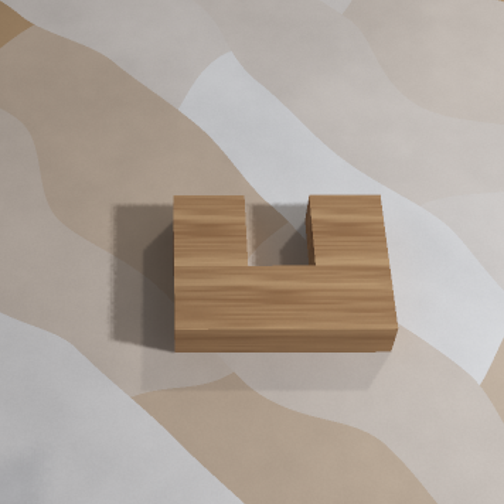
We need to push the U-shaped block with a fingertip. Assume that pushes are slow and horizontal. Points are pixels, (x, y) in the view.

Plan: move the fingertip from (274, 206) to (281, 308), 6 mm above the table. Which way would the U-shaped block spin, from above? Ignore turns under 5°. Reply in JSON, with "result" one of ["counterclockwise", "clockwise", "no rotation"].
{"result": "no rotation"}

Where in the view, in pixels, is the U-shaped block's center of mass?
(280, 278)
